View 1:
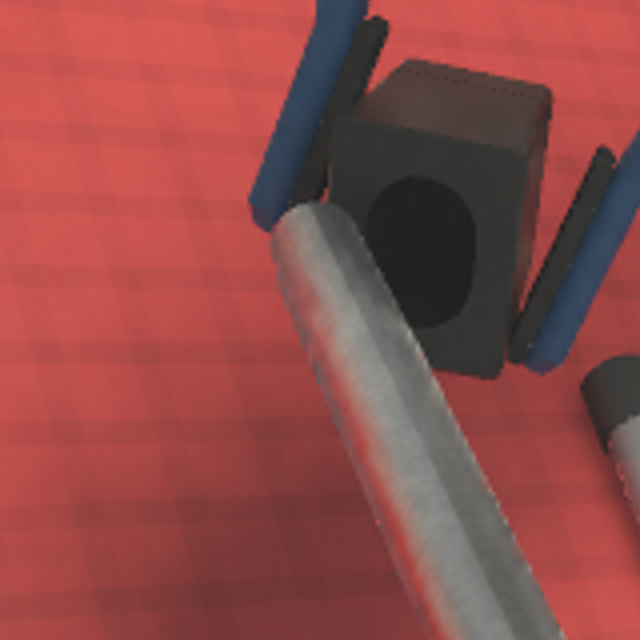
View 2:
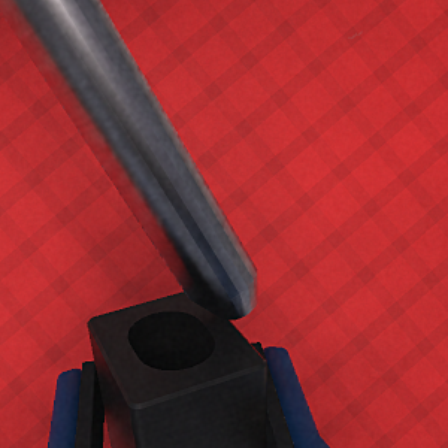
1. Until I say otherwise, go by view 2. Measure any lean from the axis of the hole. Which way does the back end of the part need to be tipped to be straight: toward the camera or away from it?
The back end needs to be tipped toward the camera.
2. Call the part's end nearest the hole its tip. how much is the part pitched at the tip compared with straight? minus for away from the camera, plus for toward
+3.9°
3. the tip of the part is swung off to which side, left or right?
right
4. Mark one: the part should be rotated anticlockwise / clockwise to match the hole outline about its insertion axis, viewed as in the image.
clockwise
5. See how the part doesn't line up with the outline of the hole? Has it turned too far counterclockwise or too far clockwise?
counterclockwise
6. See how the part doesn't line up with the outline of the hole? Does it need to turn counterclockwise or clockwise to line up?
clockwise
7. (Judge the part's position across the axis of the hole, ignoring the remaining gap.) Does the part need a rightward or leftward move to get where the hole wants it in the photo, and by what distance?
Leftward, 8.4 mm
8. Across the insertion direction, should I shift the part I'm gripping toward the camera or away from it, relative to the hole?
I should shift it toward the camera.
